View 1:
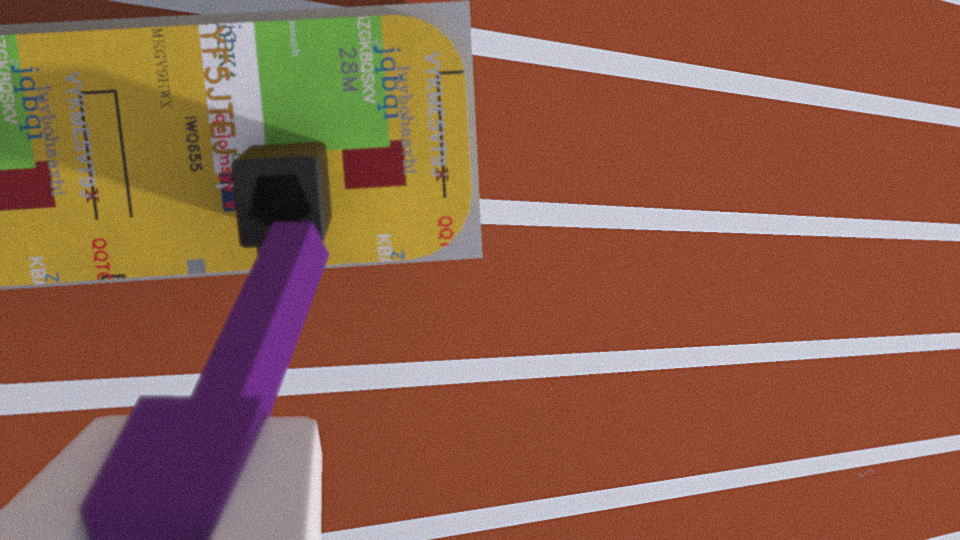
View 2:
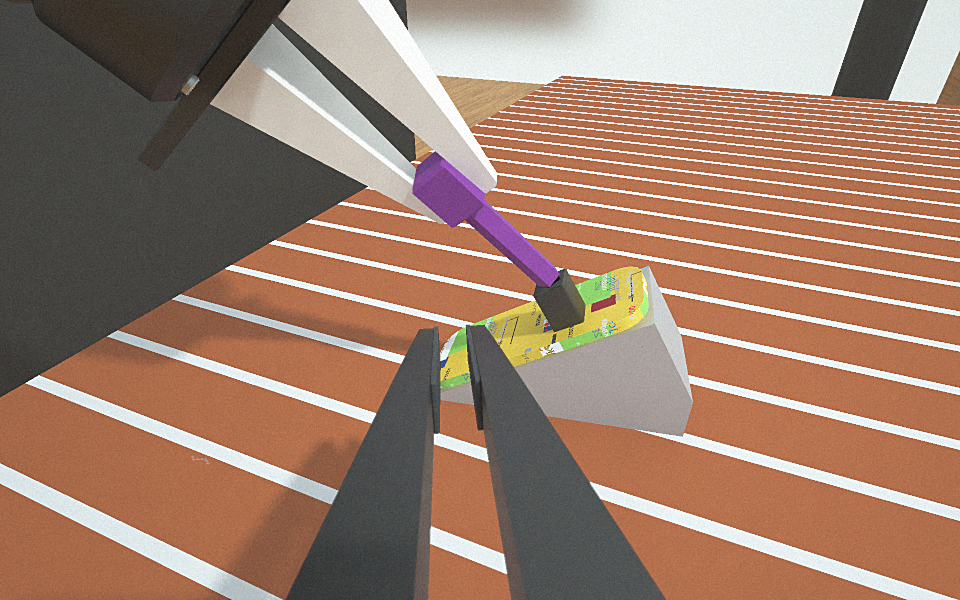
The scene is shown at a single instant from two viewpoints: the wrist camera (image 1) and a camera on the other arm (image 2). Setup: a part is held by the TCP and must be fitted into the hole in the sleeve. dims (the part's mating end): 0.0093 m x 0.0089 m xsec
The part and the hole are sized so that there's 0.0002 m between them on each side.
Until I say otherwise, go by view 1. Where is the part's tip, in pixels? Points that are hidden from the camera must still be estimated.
[296, 245]

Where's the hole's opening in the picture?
[278, 202]

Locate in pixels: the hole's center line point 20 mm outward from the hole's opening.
[261, 229]

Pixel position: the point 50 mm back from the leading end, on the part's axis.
[194, 487]

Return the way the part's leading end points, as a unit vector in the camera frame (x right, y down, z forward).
[0.07, -0.53, 0.85]

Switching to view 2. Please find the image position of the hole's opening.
[549, 281]

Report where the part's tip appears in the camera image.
[548, 277]

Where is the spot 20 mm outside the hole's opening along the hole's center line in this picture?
[524, 237]

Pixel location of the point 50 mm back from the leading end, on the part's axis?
[453, 189]

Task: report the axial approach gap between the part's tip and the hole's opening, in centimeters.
0.43 cm

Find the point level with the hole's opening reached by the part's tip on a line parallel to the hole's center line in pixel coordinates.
[554, 286]

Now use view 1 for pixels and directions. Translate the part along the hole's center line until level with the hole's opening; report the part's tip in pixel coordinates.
[299, 239]

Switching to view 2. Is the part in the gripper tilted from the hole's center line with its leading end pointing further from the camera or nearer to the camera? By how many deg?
further, 15°

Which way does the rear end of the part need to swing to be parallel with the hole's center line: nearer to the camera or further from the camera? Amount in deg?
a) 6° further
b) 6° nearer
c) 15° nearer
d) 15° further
d

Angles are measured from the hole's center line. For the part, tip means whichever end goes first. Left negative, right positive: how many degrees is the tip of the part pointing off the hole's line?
15°

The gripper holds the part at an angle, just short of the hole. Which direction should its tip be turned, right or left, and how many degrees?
Left, 15 degrees

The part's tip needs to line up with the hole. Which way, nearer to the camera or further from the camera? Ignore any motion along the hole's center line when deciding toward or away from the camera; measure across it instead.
further

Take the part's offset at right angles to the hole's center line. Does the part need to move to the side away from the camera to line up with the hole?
Yes

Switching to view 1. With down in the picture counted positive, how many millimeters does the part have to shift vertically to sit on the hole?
-5.7 mm

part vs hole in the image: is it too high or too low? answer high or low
low

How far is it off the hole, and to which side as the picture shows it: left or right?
2.9 mm to the right

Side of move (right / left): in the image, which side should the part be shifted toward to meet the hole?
Left
